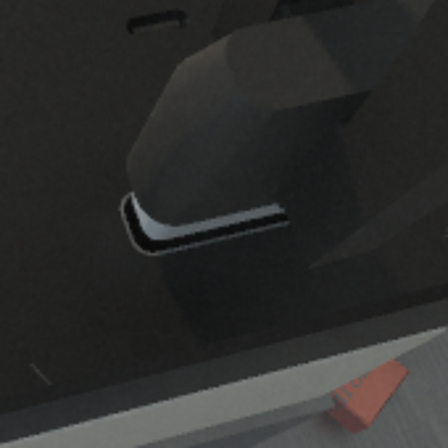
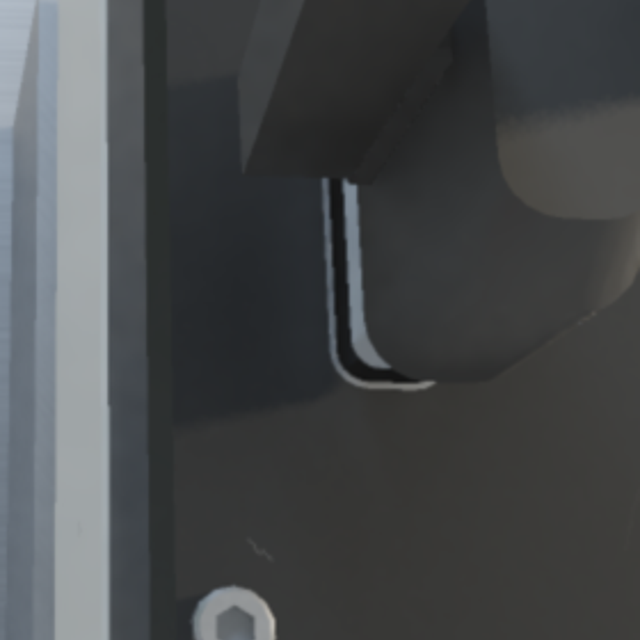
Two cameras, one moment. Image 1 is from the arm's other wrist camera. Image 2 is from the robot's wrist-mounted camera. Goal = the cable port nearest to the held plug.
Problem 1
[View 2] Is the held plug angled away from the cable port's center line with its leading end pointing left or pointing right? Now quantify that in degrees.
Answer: 0.1° right

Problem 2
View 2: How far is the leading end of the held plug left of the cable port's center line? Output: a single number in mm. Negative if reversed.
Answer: 0.0

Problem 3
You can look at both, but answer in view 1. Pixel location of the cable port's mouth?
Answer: (229, 203)

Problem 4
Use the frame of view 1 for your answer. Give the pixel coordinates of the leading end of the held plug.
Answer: (237, 193)

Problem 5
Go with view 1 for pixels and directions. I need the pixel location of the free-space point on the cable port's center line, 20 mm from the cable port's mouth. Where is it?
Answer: (288, 132)

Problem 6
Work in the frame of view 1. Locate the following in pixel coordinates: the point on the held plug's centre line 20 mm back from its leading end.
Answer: (299, 119)

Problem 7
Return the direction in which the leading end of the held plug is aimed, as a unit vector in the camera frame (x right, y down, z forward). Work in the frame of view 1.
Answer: [-0.08, 0.40, 0.92]

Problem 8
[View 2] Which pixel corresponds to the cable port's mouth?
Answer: (380, 212)

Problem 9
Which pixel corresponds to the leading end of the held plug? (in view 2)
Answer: (392, 198)

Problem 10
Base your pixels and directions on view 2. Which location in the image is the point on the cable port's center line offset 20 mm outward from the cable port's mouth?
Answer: (463, 116)

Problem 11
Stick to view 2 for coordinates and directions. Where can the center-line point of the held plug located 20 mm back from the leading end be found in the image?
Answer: (478, 98)

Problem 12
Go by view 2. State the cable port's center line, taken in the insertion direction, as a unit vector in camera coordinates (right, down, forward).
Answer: [-0.01, 0.32, 0.95]

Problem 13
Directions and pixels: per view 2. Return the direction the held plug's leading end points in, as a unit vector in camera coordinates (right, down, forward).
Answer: [-0.01, 0.32, 0.95]

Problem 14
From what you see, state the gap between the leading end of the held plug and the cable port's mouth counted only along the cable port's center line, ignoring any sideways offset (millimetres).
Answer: 3.2

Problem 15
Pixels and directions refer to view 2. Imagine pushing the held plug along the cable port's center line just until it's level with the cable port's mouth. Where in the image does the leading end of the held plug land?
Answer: (380, 211)

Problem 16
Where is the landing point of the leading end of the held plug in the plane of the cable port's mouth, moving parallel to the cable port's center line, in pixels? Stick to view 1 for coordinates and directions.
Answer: (228, 203)
